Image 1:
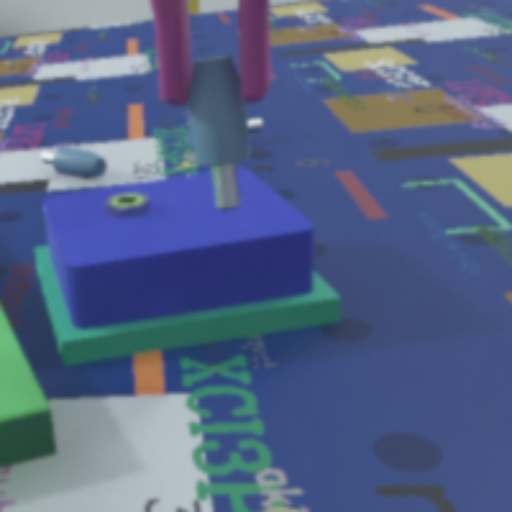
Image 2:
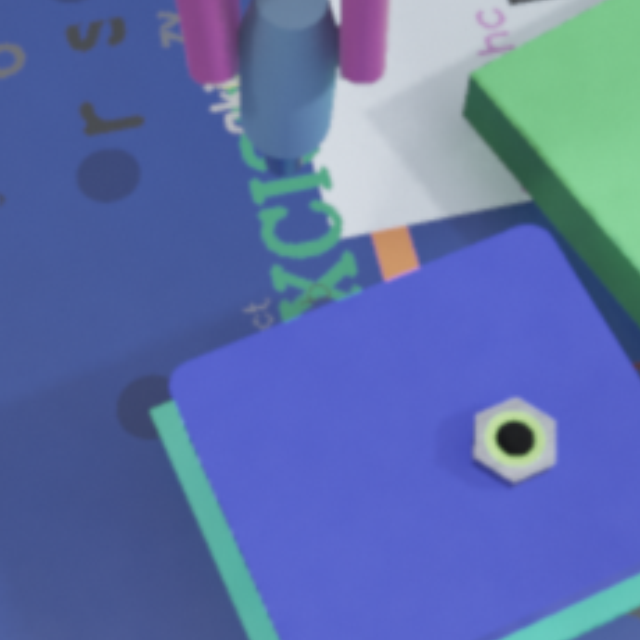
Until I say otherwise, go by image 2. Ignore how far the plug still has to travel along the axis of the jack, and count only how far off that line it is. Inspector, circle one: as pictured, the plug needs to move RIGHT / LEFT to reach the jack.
Right
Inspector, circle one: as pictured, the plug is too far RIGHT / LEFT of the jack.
Left
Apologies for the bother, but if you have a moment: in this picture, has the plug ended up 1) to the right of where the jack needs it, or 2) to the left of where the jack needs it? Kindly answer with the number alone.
2
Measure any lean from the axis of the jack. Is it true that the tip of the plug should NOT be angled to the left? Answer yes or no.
yes
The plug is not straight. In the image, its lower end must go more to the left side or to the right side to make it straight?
right
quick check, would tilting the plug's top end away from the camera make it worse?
no
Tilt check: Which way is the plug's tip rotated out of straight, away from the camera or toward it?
The tip is rotated 8° away from the camera.
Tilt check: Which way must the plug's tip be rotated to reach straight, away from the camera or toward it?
The tip must be rotated 8° toward the camera.
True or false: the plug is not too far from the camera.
False
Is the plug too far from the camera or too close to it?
Too far from the camera, by 32.3 mm.
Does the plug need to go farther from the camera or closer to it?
Closer to the camera, by 32.3 mm.
